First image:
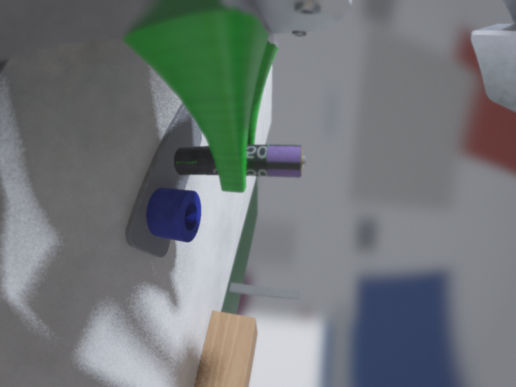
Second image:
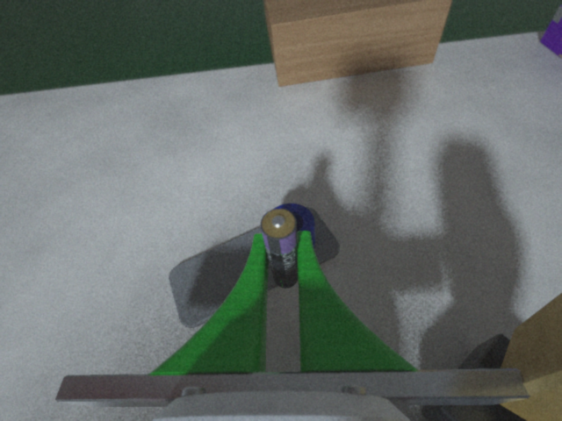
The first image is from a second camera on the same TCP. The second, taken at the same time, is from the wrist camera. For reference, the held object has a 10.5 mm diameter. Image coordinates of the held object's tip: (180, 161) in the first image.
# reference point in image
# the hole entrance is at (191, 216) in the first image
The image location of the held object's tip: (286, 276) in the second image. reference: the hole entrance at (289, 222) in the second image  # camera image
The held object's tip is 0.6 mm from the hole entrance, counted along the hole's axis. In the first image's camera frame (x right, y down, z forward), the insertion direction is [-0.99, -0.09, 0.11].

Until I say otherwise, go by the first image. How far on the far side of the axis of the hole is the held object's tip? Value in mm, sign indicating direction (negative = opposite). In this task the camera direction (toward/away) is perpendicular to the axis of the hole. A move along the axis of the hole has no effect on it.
-15.5

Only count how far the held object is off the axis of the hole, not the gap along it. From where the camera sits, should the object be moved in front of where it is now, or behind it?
behind

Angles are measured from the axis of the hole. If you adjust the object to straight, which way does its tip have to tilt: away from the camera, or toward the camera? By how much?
Toward the camera, 5 degrees

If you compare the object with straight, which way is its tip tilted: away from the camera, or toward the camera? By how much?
Away from the camera, 5 degrees

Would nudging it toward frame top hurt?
Yes

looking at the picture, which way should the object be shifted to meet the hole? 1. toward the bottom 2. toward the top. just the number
1

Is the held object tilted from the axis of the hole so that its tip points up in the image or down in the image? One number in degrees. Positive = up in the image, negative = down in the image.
-2

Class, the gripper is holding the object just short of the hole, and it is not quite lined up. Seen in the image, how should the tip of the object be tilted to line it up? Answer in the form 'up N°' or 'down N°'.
up 2°
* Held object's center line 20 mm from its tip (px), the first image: (230, 160)
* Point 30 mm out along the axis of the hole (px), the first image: (257, 224)
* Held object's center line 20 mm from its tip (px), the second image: (283, 256)
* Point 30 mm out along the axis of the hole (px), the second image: (282, 178)
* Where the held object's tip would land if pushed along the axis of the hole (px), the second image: (286, 276)
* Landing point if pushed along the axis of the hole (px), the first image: (179, 161)

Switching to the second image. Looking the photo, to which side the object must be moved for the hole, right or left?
Right

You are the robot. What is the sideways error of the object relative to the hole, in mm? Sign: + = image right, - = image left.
-5.5 mm

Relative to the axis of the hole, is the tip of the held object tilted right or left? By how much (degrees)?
2° left
